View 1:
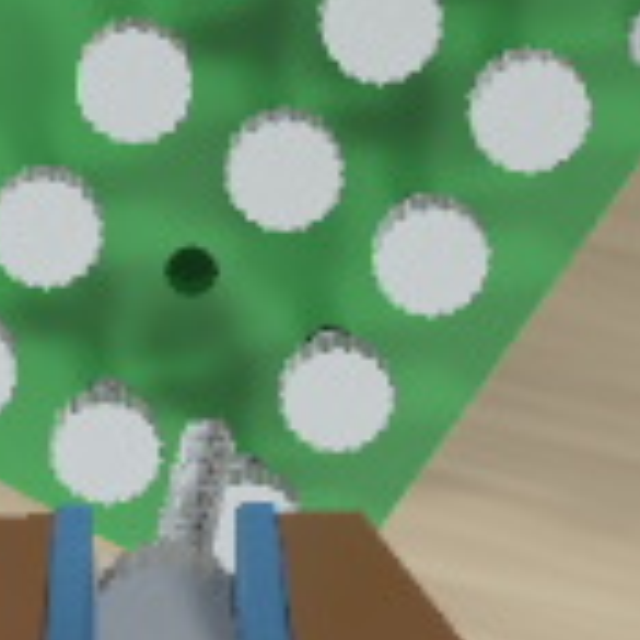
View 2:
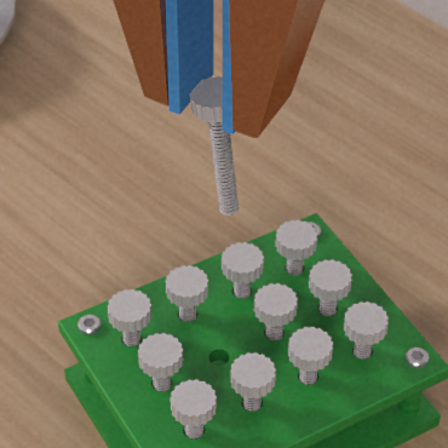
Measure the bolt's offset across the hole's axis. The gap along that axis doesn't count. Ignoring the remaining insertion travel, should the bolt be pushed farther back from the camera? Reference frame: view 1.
Yes.

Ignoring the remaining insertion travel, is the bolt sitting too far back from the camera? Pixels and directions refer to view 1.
No.

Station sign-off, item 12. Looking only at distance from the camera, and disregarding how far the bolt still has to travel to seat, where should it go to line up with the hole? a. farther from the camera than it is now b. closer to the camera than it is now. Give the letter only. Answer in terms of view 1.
a

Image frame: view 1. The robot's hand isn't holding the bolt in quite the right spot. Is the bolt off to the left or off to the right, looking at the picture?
It's off to the right.

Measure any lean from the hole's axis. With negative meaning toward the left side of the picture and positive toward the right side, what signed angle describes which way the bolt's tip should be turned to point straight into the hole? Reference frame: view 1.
-6°

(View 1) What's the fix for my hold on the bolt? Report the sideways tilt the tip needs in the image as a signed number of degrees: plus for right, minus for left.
-6°

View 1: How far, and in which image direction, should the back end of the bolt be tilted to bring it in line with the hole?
6° to the right
